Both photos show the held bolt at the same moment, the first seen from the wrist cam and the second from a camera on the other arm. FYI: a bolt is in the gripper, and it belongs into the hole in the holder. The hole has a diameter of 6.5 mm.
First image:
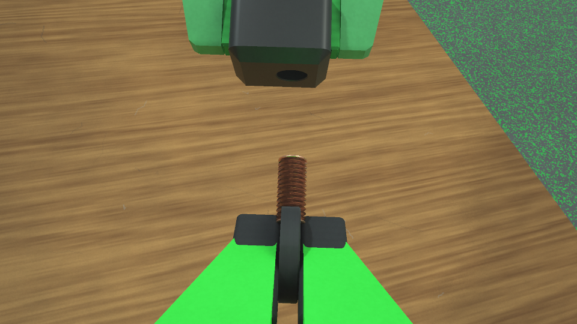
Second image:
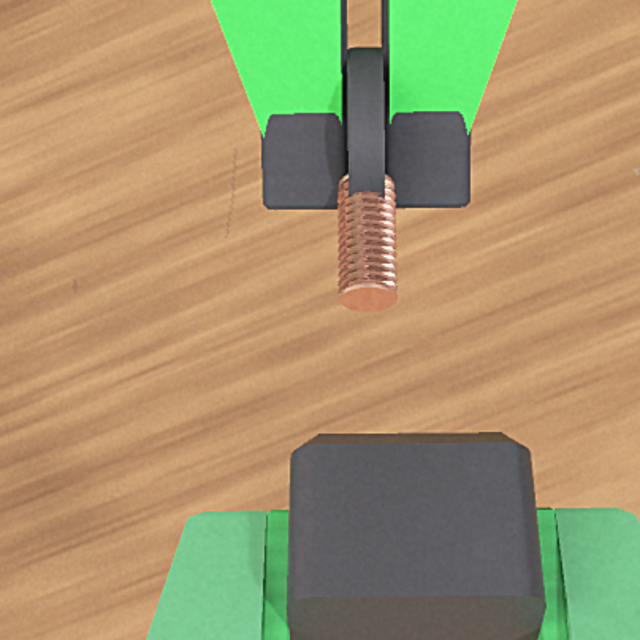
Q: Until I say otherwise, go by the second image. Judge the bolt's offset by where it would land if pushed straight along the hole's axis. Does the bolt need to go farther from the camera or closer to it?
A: Farther from the camera, by 1.6 mm.
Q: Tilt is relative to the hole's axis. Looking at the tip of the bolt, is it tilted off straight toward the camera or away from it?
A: Away
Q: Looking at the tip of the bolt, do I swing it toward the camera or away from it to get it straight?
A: Toward
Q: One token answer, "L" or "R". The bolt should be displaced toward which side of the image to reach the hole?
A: R
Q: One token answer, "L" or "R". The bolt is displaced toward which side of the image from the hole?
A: L
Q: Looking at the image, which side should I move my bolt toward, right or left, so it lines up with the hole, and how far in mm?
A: Right, 0.7 mm
